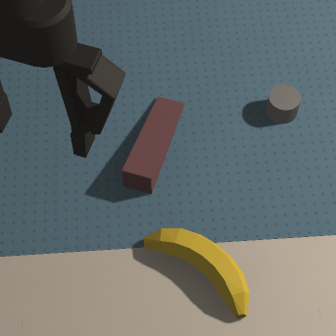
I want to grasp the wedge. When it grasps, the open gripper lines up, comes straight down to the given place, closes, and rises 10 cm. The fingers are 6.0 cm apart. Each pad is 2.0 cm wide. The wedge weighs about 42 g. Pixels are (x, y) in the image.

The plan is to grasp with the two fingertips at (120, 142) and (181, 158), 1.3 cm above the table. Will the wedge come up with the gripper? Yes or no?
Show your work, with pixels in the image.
Way in: clear.
The fingers overlap it by 0.9 cm from their tips.
Width at the pads: 2.7 cm
Once gripped, the pads press on it head-on.
Weight: about 42 g
Center of mass: (150, 150), 0.1 cm horizontally from the middle of where it's gripped
The pads can hold that.
Answer: Yes
